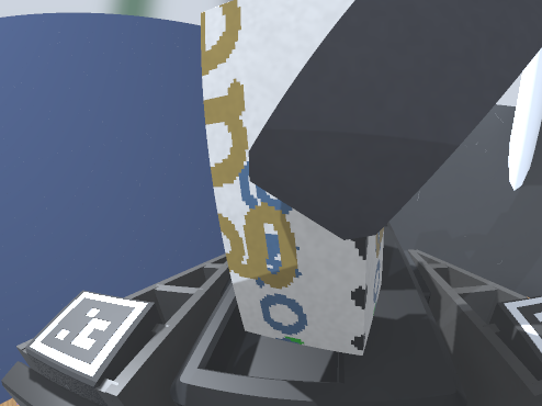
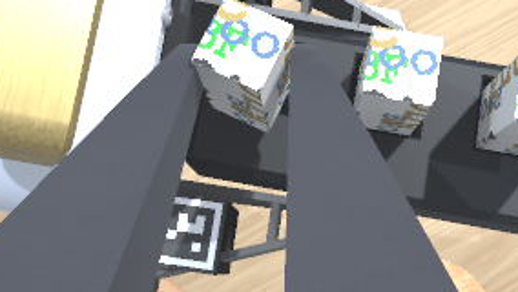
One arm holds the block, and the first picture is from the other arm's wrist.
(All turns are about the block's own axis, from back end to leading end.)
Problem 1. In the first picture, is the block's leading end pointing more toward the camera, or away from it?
away
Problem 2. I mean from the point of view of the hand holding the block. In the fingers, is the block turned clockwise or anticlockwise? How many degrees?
clockwise, 25°
